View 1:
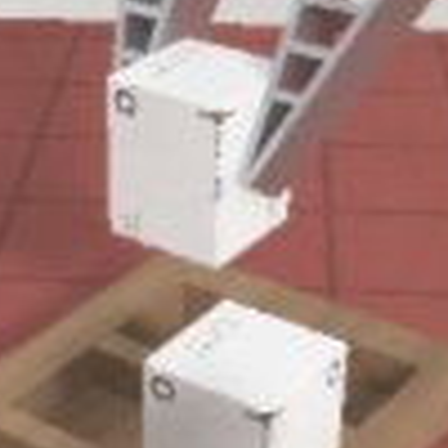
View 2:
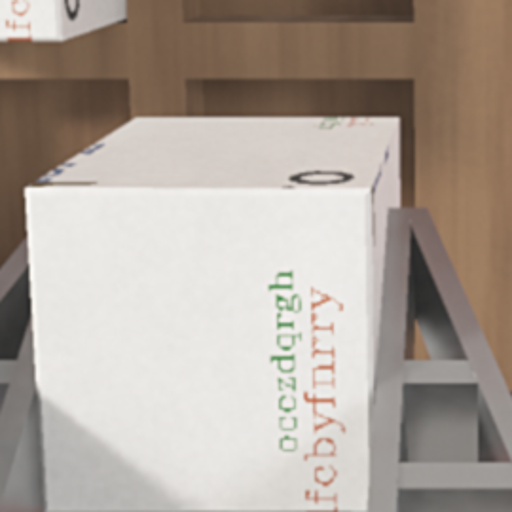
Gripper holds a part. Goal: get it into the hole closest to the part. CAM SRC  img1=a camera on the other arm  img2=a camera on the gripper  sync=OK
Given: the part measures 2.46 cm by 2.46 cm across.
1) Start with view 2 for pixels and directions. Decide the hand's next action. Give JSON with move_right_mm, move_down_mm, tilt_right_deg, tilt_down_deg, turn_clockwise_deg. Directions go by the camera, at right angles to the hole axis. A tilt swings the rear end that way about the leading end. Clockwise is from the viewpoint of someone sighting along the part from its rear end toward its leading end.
{"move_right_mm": 0.0, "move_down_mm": -0.2, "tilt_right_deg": 0, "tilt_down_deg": 0, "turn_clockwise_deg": 0}
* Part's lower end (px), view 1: [199, 226]
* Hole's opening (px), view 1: [198, 324]
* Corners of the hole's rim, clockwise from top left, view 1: [110, 332], [183, 281], [283, 317], [214, 373]
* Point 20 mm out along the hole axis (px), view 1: [199, 238]
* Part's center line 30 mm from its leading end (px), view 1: [202, 80]
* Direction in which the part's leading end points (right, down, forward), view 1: [-0.01, 0.83, 0.56]
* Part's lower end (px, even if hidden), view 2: [271, 243]
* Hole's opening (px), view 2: [302, 190]
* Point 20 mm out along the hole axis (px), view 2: [275, 235]
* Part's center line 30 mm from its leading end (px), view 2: [208, 347]
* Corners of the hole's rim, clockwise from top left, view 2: [185, 78], [414, 78], [416, 299], [193, 299]
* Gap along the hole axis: 22.6 mm
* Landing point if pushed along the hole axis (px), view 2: [302, 192]
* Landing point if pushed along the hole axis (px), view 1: [198, 324]
